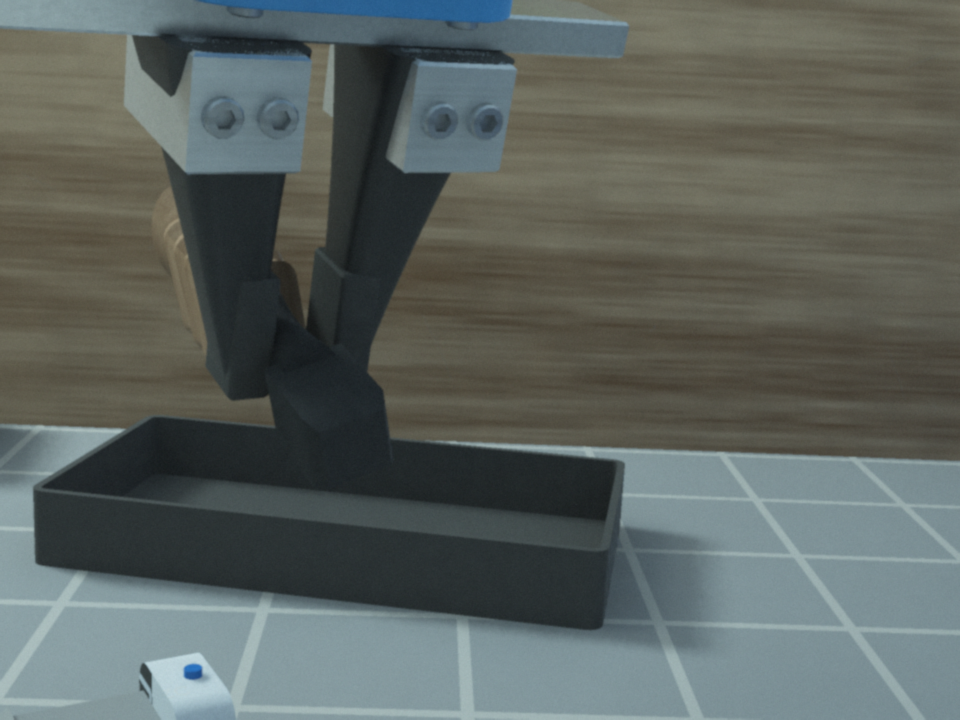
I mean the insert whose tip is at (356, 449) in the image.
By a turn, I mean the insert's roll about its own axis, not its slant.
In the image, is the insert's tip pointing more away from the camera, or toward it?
toward

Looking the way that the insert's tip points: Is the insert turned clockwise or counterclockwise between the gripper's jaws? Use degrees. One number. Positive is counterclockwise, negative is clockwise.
-15
